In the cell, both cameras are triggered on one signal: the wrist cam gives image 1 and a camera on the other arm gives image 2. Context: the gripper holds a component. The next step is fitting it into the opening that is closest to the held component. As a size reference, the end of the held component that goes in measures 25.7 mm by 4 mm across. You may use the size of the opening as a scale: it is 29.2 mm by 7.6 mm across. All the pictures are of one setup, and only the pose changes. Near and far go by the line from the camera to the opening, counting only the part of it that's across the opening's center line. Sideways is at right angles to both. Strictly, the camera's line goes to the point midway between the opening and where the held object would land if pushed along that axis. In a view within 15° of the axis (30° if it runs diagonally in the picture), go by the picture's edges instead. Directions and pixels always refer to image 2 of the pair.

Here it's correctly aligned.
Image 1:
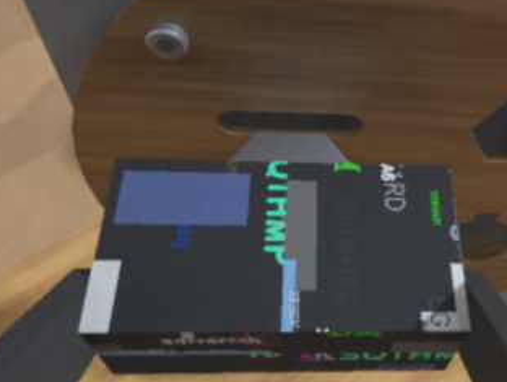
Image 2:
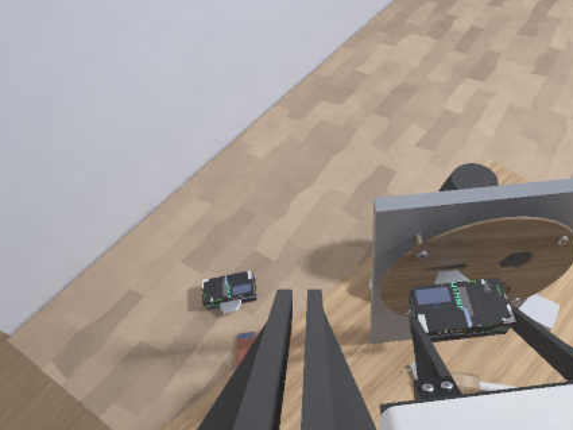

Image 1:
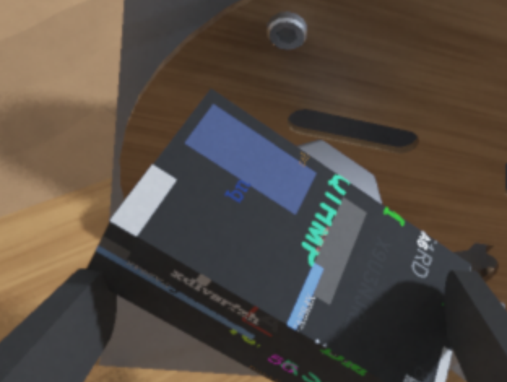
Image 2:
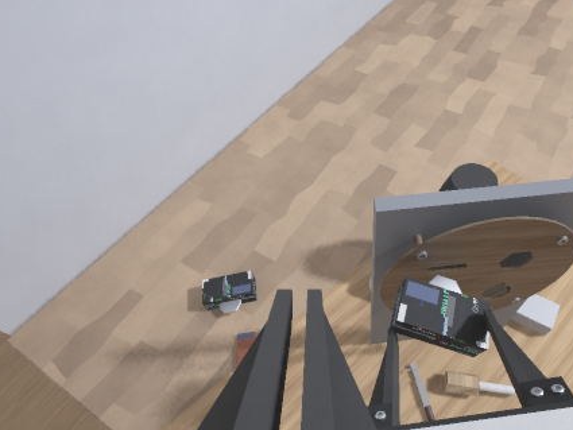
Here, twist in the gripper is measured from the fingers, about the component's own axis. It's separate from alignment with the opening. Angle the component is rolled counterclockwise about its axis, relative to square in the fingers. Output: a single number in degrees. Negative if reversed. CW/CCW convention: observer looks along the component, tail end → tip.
-27.7
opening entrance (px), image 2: (446, 268)
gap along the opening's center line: 7.1 mm

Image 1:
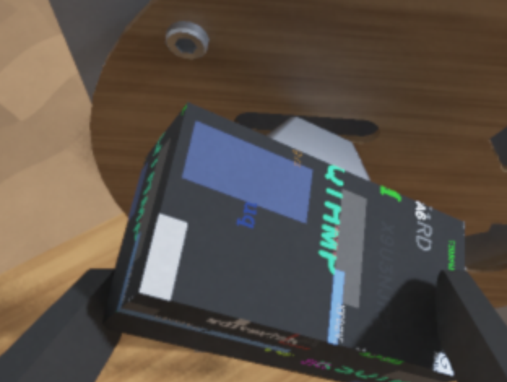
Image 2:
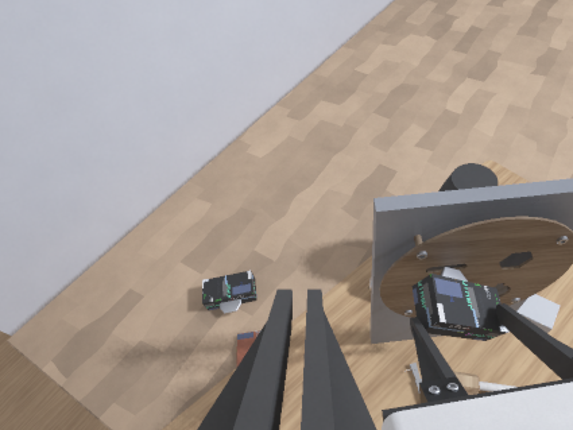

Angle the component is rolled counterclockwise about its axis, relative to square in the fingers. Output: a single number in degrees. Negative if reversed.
-30.3
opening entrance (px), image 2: (446, 268)
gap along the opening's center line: 1.8 mm

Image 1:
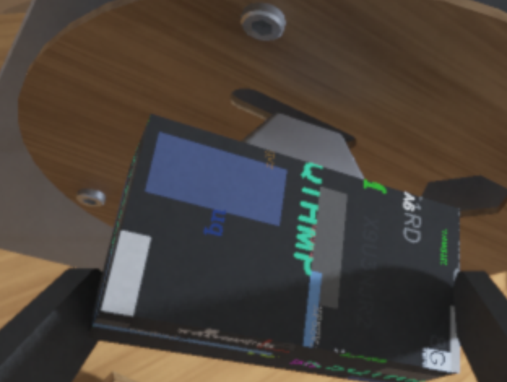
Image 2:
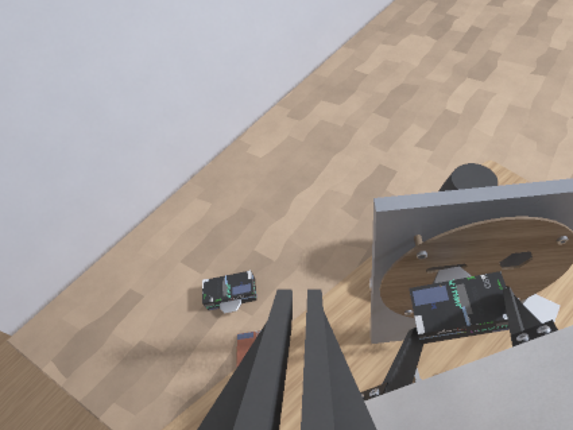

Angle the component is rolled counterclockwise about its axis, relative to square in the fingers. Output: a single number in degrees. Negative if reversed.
-22.6
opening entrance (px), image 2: (446, 268)
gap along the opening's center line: 3.7 mm
